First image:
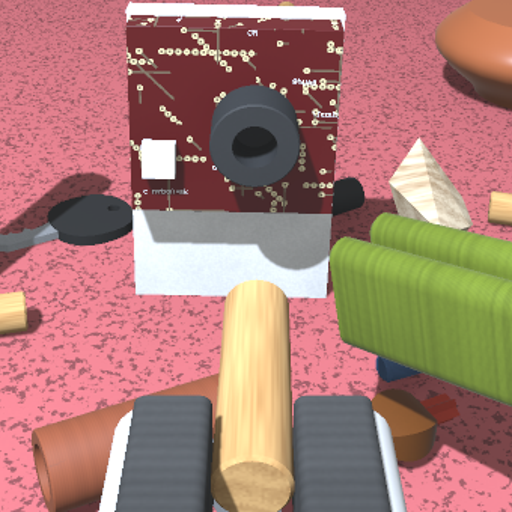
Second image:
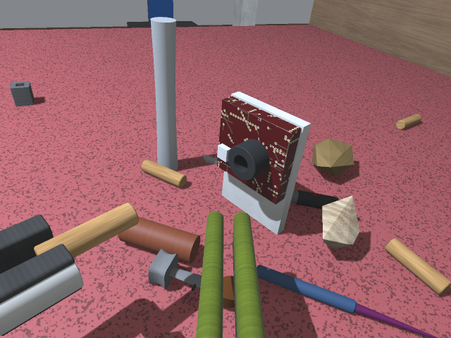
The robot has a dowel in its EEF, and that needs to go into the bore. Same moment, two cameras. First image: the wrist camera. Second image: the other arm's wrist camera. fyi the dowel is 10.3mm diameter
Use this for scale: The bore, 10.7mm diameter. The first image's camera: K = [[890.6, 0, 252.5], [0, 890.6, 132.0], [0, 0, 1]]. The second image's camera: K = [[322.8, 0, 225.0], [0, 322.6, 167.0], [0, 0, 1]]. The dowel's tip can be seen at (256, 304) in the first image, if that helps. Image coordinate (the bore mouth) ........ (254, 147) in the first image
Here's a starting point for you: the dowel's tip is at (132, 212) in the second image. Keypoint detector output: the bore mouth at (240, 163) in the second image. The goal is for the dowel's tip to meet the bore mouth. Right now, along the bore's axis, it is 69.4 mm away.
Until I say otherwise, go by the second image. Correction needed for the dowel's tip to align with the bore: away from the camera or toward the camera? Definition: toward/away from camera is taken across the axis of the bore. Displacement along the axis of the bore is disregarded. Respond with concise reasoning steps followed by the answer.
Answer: The second image: tip at (132, 212), bore at (240, 163)
The first image: tip at (256, 304), bore at (254, 147)
Let g be the gap along the axis, d the offset away from the second image's camera, and s the offset downward in the second image
s ≈ -2.8 mm
In the second image it looks 50.9 mm out along the axis: 0.76 g + 0.65 d + 0.01 s = 50.9
In the first image it looks 0.2 mm across the axis (right is positive): -0.71 d + 0.71 s = 0.2
Solving: g = 69.6 mm, d = -3.1 mm
=> Away

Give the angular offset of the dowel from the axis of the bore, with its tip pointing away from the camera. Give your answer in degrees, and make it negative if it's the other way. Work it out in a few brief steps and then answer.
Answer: Tip at (132, 212)
20 mm back along its center line: (87, 235)
If it were straight, that would be at (87, 235)
The difference has a component of 0.3 px away from the camera
At about 0.59 px/mm, that's 0.3 / 0.59 = 0.5 mm
Its rear end leans asin(0.5 / 20) = 1° that way, so its tip points toward the camera
=> -1

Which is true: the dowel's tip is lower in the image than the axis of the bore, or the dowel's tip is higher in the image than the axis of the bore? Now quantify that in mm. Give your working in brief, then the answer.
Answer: Tip at (132, 212), bore at (240, 163)
Gap along the axis ≈ 69.4 mm
Pushed straight in, it lands at (241, 157)
Its miss has a component of 5.0 px up in the image
Scale that way ≈ 1.77 px/mm
Offset = 5.0 / 1.77 = 2.8 mm
=> 2.8 mm higher
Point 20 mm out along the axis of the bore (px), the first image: (255, 186)
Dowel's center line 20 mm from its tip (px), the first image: (254, 390)
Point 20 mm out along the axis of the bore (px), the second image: (215, 177)
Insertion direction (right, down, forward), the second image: [0.71, -0.36, 0.61]
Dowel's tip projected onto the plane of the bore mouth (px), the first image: (255, 130)
